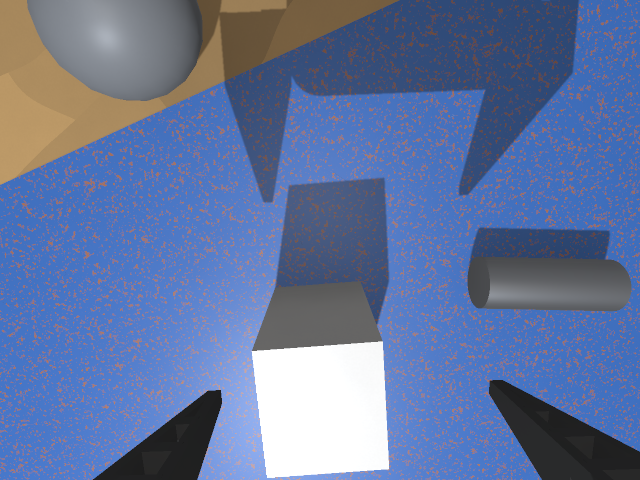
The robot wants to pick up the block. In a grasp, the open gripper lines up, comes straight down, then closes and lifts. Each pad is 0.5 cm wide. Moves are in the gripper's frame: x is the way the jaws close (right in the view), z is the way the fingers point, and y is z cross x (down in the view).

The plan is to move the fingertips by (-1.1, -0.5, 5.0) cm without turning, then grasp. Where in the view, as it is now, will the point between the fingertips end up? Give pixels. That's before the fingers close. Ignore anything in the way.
(322, 321)

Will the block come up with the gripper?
Yes.
